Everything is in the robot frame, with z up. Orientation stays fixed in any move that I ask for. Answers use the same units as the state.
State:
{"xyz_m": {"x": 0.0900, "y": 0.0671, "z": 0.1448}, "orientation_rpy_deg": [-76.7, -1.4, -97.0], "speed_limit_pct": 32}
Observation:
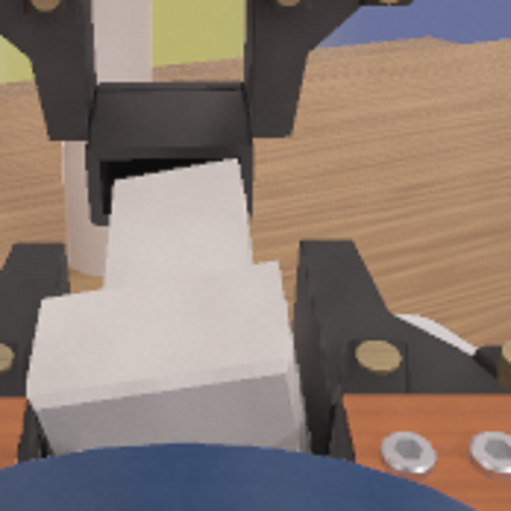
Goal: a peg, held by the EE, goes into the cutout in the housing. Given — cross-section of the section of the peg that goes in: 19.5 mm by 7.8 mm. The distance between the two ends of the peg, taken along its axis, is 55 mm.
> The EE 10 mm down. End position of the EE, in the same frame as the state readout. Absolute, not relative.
{"x": 0.0900, "y": 0.0671, "z": 0.1348}
